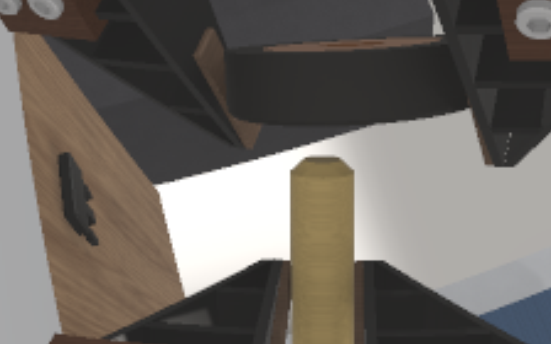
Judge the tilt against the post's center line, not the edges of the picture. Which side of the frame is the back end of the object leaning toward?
Left

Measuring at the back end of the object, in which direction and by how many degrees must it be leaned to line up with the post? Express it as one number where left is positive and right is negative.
-3.4°

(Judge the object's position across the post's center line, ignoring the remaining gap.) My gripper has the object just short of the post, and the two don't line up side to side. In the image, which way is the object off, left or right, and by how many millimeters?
Right, 5 mm

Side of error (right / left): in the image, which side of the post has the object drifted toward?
Right

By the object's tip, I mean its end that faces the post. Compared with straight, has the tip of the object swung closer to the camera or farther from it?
closer
